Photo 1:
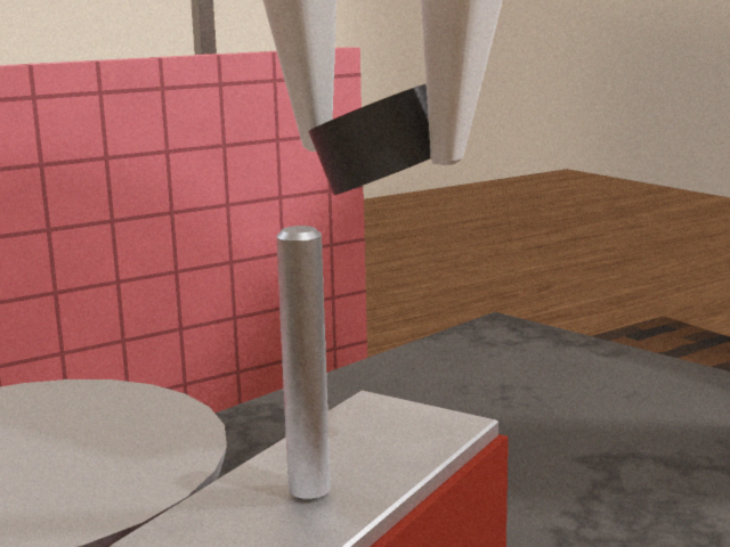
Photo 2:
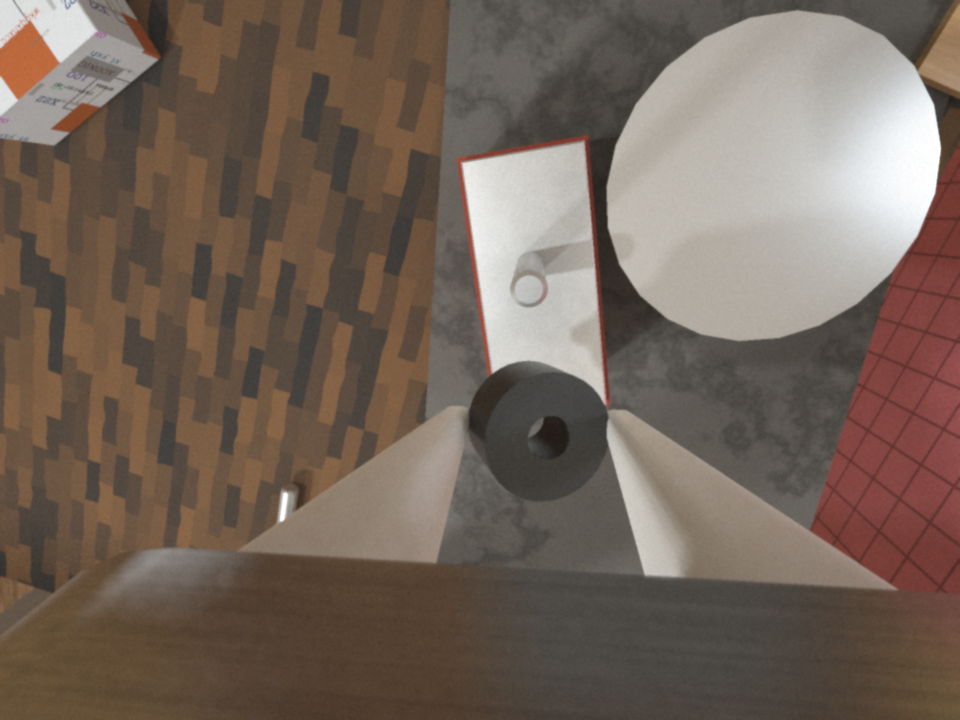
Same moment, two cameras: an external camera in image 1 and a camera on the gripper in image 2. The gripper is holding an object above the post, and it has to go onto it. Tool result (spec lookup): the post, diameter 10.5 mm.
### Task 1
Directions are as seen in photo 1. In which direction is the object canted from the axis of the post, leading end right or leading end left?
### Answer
right
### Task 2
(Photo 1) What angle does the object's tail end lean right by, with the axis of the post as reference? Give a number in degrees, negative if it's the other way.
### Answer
-20
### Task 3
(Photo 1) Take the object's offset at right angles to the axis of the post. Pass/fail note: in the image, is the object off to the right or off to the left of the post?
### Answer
Off to the right
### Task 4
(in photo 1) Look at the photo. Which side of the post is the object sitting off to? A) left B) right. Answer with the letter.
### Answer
B
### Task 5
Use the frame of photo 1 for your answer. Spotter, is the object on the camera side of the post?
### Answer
No
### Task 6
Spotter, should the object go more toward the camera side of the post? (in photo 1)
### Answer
Yes
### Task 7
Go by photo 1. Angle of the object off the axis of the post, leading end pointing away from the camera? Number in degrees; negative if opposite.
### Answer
-9
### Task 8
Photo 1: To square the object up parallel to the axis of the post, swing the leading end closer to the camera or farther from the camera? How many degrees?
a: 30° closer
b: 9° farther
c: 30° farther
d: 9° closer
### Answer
b
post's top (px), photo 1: [298, 229]
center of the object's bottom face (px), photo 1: [393, 172]
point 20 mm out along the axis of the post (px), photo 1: [295, 143]
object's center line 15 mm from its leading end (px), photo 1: [372, 116]
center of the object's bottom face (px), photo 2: [524, 418]
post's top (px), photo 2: [528, 289]
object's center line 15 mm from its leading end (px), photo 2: [545, 435]
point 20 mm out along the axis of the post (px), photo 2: [528, 302]
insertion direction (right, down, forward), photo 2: [0.11, -0.27, 0.96]
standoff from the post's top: 8 mm
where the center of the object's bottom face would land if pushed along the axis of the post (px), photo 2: [525, 407]
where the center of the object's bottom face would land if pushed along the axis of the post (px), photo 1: [394, 204]
